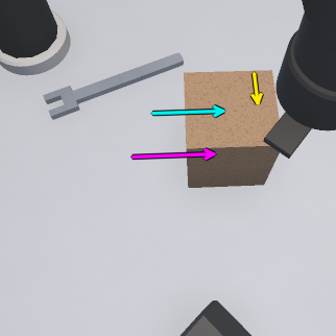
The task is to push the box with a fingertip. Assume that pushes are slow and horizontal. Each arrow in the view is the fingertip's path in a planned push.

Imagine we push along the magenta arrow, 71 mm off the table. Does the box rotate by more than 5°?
Yes.
